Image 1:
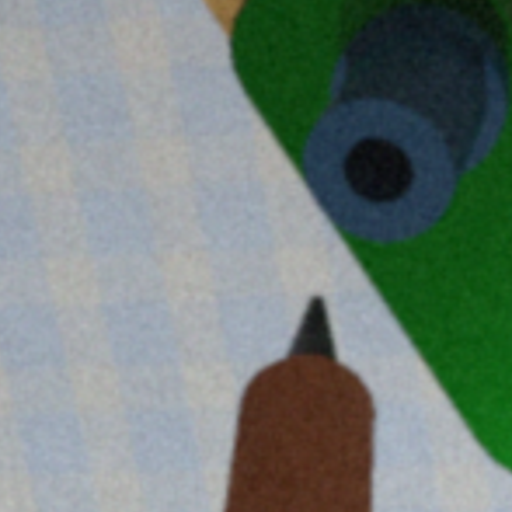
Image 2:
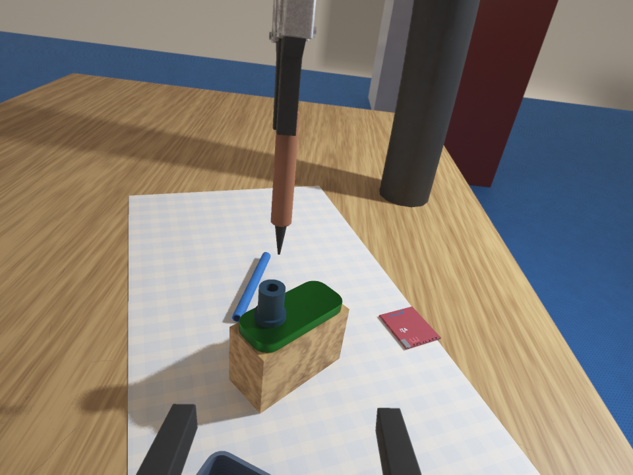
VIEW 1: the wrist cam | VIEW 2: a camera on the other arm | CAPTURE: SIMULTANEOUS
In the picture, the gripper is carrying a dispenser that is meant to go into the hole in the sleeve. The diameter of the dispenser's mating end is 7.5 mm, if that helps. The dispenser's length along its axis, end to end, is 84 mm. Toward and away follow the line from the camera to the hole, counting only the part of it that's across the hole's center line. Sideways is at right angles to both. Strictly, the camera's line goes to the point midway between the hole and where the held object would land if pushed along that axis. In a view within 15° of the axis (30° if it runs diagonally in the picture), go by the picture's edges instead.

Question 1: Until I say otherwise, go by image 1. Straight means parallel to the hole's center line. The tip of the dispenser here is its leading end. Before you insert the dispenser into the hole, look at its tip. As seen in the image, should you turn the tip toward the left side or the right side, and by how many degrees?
The right side, 11 degrees
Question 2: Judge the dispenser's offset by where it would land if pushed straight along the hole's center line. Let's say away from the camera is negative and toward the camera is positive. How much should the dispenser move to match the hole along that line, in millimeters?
+2.3 mm
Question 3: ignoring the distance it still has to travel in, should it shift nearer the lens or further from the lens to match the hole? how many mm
nearer the lens, 2.3 mm
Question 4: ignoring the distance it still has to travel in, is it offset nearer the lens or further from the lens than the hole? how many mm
further from the lens, 2.3 mm
